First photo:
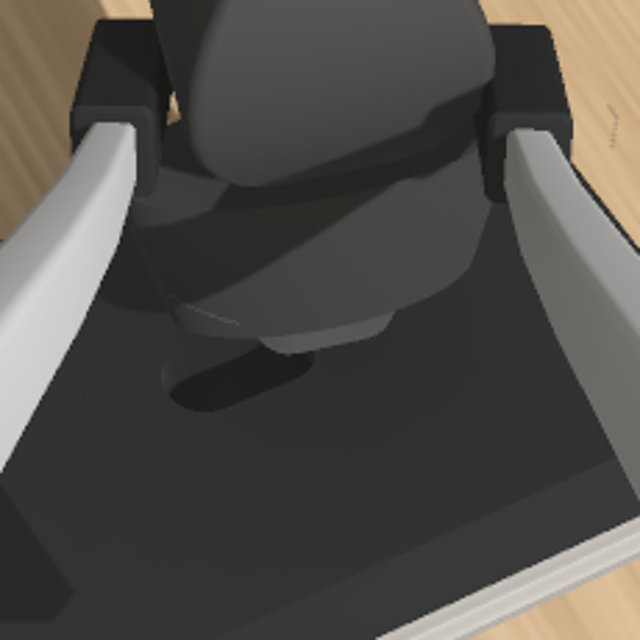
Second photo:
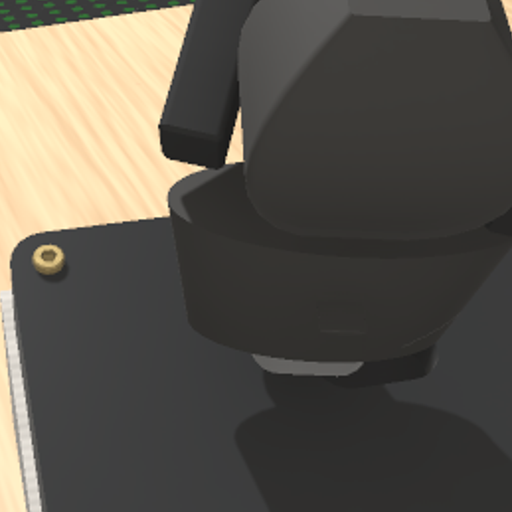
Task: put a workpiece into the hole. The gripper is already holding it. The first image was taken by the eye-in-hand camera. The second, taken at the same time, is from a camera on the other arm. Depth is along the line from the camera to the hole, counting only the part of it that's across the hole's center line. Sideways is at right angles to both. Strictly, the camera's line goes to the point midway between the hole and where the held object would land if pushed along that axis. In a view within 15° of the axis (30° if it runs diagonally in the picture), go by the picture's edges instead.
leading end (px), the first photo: (323, 319)
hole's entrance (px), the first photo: (240, 359)
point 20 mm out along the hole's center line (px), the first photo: (234, 243)
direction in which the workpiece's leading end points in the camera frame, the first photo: [0.02, 0.71, 0.71]
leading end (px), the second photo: (306, 351)
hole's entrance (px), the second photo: (374, 353)
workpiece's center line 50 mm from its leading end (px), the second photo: (387, 75)
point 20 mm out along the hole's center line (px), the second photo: (405, 263)
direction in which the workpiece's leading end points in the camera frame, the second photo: [-0.05, 0.67, 0.74]
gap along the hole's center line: 2.1 mm
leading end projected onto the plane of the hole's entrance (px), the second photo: (304, 360)
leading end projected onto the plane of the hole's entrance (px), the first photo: (324, 330)
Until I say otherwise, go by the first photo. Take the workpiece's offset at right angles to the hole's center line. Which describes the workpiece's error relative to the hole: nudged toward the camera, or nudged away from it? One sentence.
It's nudged away from the camera.
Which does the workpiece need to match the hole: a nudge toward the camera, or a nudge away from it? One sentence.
It needs a nudge toward the camera.
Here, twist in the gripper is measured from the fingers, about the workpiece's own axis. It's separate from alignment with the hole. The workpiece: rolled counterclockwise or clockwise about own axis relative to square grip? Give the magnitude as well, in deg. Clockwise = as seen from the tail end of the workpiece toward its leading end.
counterclockwise, 15°
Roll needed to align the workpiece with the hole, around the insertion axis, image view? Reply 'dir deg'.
ccw 12
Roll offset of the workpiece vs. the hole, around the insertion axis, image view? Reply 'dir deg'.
cw 12
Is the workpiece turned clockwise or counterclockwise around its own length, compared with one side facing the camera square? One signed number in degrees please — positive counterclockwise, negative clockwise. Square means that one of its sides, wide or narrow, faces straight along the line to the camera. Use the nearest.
13
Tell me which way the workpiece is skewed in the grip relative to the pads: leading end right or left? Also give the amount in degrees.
right, 1°
